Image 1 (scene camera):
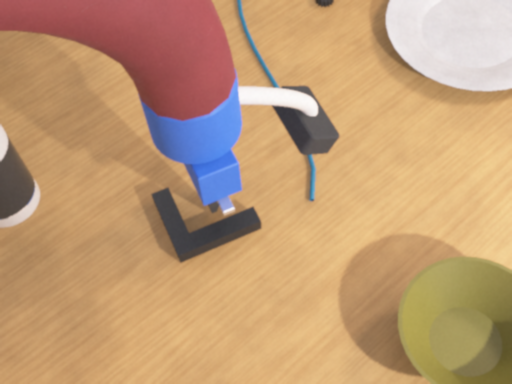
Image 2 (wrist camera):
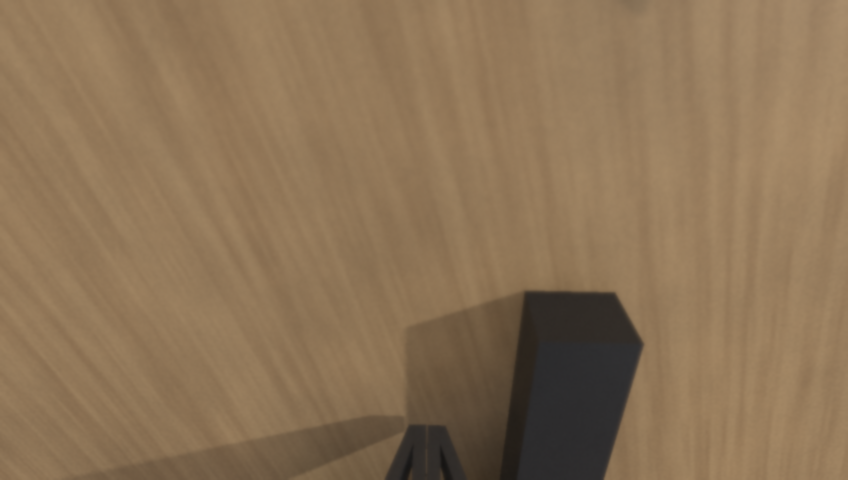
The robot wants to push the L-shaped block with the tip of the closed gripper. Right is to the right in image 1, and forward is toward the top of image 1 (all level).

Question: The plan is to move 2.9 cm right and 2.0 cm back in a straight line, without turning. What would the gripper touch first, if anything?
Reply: The L-shaped block
